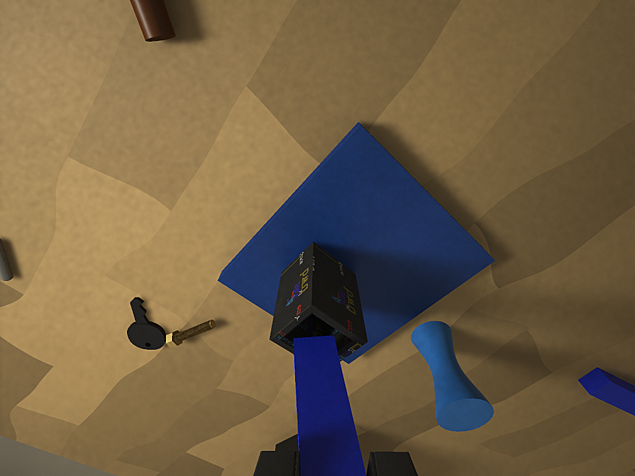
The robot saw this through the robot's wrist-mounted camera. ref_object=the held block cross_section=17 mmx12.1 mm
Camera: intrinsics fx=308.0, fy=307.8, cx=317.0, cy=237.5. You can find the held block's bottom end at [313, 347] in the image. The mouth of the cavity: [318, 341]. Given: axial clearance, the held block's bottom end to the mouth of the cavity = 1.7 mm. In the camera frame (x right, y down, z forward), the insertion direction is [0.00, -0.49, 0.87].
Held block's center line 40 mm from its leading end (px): [326, 441]
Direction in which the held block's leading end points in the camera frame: [-0.11, -0.39, 0.91]
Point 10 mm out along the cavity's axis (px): [318, 361]
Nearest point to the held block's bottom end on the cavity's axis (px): [318, 344]
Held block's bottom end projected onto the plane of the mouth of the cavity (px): [313, 344]

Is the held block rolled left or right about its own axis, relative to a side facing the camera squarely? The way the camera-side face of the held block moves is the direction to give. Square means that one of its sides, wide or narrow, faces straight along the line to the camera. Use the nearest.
Right

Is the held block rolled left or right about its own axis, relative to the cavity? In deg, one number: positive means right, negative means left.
-41.6

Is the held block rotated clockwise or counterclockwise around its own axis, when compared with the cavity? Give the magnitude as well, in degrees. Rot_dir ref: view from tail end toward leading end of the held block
Counterclockwise, 41.6 deg

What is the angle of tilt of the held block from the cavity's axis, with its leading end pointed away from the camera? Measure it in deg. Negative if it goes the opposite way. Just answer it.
6.2

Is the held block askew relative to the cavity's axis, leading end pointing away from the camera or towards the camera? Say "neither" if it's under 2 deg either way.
Away

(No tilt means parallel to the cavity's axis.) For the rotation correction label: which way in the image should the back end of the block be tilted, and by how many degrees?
Left, 6.3°

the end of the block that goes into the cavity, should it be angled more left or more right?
right

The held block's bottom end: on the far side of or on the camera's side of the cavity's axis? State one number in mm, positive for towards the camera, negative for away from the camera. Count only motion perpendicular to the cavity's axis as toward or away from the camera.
-1.9

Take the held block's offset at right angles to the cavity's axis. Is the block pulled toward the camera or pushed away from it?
pushed
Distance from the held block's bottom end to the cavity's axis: 2.9 mm
